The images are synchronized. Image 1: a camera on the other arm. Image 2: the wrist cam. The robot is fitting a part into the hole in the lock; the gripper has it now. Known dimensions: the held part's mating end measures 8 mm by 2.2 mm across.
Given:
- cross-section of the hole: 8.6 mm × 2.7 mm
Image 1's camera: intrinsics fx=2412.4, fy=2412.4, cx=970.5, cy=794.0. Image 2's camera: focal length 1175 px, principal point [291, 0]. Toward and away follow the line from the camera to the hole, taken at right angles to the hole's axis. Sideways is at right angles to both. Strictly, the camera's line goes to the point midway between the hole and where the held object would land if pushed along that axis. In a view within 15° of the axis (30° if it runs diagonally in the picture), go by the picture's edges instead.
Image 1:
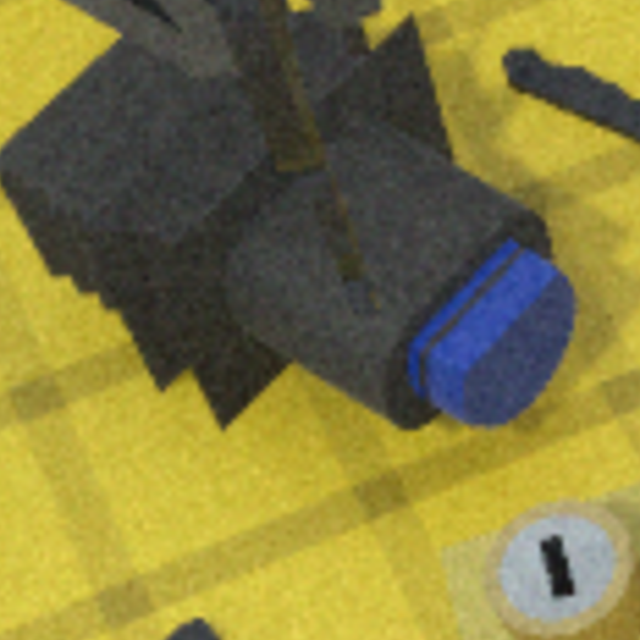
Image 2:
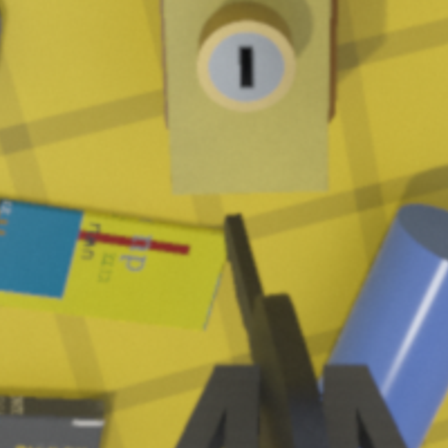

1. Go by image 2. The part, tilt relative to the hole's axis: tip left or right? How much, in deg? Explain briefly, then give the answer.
Tip at [231, 228]
30 mm back along its center line: [266, 360]
If it were straight, that would be at [232, 365]
The difference has a component of 33.6 px right
At about 8.63 px/mm, that's 33.6 / 8.63 = 3.9 mm
Its tail end leans asin(3.9 / 30) = 7° that way, so its tip points left
Answer: left, 7°

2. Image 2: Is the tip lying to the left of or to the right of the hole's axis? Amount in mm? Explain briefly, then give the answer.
Tip at [231, 228], hole at [246, 67]
Gap along the axis ≈ 56.3 mm
Pushed straight in, it lands at [230, 66]
Its miss has a component of 16.3 px left
Scale that way ≈ 5.42 px/mm
Offset = 16.3 / 5.42 = 3.0 mm
Answer: left, 3.0 mm

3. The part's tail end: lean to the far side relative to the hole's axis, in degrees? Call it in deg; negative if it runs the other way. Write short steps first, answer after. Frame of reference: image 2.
If it were straight, the part would be seen about 31° from end-on
It's seen about 31° from end-on
Its tail end leans 31 - 31 = 0°
Answer: 0

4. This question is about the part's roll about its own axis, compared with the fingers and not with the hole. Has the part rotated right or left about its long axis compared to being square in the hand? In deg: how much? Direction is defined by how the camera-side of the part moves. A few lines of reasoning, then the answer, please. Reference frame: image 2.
Across its tip, its midline runs from [223, 228] to [239, 227]
Square in the fingers, that would run from [223, 228] to [239, 227]
So it's rolled about 0°
Answer: 0°
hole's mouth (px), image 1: [557, 567]
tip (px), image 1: [366, 306]
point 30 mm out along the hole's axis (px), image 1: [479, 438]
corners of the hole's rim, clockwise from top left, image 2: [238, 46], [253, 45], [254, 88], [239, 88]
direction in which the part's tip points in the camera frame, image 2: [-0.18, -0.33, 0.93]
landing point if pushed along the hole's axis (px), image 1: [532, 573]
